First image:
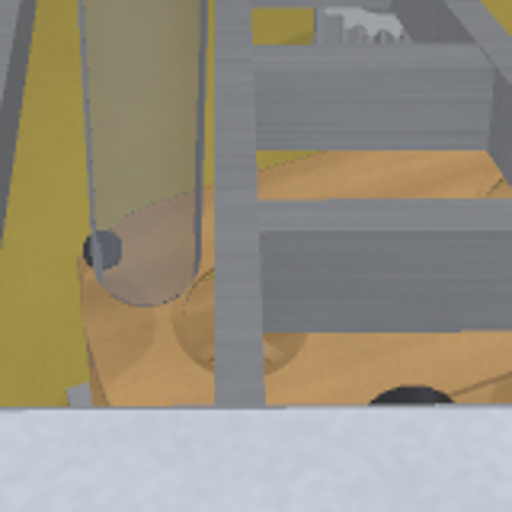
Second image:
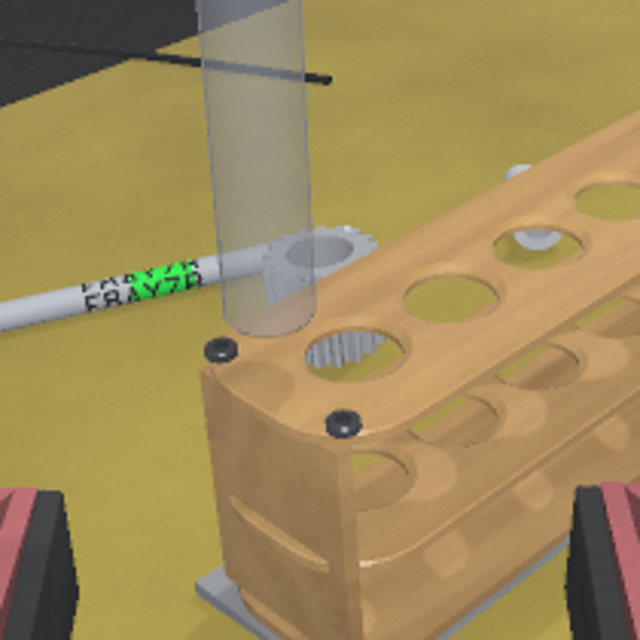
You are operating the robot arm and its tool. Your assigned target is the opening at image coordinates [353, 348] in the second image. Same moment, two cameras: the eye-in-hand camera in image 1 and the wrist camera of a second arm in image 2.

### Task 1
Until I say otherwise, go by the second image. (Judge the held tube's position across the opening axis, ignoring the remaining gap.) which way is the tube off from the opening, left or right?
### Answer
left
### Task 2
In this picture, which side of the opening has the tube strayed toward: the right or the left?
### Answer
It has strayed toward the left.
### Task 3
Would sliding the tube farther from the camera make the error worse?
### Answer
No
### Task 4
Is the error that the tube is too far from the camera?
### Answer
No
